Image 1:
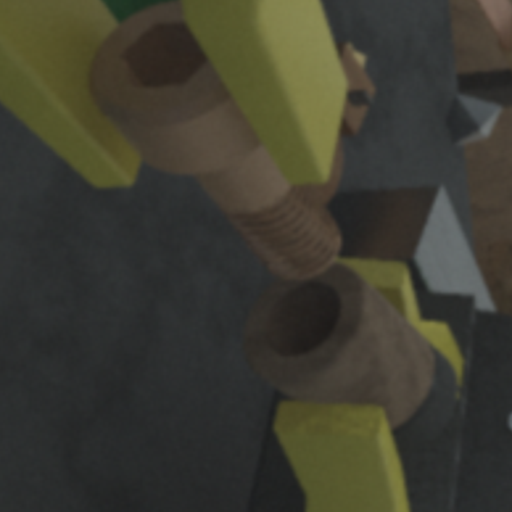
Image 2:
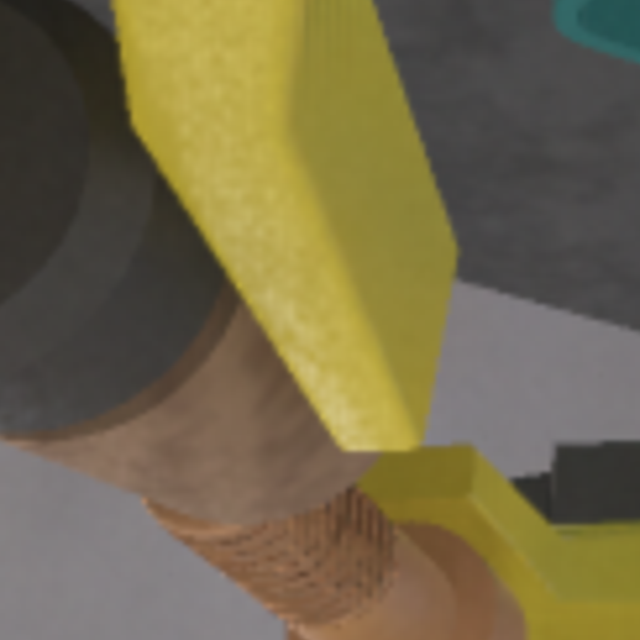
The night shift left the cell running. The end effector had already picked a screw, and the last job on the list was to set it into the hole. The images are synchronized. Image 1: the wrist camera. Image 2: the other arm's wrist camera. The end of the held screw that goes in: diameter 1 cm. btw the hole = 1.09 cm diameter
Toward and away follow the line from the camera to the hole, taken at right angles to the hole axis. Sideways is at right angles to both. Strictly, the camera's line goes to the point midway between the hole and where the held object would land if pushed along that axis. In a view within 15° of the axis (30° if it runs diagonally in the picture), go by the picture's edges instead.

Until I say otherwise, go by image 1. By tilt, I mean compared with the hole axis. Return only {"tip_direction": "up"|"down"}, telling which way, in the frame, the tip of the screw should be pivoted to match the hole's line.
{"tip_direction": "up"}
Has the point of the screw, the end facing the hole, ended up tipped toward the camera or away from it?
Away from it
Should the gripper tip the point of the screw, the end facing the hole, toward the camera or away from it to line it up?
Toward the camera
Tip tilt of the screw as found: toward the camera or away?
As found, the tip is tilted 11° away from the camera.
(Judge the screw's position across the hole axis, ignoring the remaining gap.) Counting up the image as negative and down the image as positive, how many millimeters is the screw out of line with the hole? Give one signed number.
-6.5 mm
